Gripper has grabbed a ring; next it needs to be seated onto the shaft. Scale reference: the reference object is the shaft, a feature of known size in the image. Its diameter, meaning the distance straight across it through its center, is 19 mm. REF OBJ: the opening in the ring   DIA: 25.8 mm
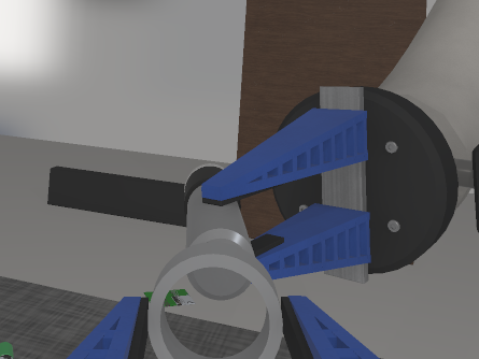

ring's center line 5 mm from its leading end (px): (214, 314)

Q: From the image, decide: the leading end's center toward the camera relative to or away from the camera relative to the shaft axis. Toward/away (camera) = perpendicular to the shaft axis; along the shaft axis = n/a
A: away

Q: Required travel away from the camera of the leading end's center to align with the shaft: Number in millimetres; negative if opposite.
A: -6.8
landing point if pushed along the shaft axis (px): (214, 294)
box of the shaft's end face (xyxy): [192, 238, 249, 295]
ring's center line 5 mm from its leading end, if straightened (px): (215, 314)

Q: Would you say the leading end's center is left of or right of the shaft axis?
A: left

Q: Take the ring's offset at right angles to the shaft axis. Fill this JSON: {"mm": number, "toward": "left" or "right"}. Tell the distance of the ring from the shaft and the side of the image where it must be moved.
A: {"mm": 2.7, "toward": "right"}
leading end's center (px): (215, 305)
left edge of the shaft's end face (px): (192, 270)
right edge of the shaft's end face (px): (249, 263)

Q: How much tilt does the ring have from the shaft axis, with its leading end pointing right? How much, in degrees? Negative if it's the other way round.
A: 3

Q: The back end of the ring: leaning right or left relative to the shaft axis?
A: left
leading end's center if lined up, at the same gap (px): (222, 276)
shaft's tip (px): (221, 267)
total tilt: 3 deg
